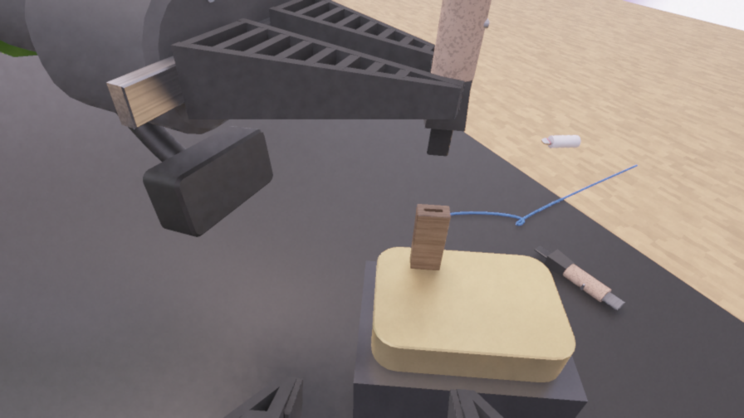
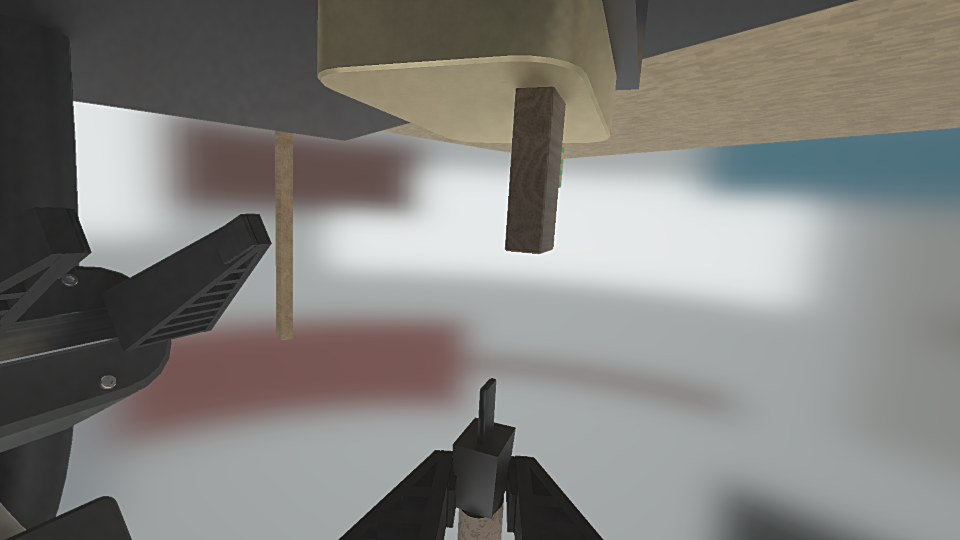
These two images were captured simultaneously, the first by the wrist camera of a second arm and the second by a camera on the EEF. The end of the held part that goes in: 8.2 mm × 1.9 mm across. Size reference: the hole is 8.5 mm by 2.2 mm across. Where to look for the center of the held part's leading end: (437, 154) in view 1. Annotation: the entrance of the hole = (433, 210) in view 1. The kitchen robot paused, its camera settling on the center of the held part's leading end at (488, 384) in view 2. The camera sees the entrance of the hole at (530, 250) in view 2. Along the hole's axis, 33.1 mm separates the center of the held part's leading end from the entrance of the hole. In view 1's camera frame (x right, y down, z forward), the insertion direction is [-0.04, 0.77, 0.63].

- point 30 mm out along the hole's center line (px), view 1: (443, 152)
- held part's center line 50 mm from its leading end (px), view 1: (464, 14)
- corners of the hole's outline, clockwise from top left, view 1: (424, 208), (442, 209), (443, 212), (424, 211)
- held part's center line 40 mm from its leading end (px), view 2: (480, 529)
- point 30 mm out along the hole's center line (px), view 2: (520, 373)
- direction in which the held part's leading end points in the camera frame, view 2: [0.05, -0.99, -0.16]
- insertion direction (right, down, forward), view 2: [0.06, -0.99, -0.14]
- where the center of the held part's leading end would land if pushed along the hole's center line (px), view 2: (497, 248)
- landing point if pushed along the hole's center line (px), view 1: (426, 219)
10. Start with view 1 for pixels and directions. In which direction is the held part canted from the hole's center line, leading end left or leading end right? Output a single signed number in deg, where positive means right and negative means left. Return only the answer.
-1.5
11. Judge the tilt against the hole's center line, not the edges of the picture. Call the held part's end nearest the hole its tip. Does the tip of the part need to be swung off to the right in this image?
Yes.
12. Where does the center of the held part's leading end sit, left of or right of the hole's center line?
left
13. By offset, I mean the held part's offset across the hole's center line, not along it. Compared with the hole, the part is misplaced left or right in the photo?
Left
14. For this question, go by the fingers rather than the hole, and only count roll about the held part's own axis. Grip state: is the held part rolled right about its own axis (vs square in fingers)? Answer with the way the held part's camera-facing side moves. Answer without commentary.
yes
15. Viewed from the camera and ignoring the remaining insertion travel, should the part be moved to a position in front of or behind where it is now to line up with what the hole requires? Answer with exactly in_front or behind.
behind
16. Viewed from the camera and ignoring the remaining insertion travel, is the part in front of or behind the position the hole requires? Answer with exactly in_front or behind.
in_front
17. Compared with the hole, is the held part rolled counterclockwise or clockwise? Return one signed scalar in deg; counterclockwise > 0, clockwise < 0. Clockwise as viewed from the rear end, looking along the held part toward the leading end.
0.5
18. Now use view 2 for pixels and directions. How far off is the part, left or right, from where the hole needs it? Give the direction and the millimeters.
7.6 mm left
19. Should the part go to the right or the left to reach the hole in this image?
The right
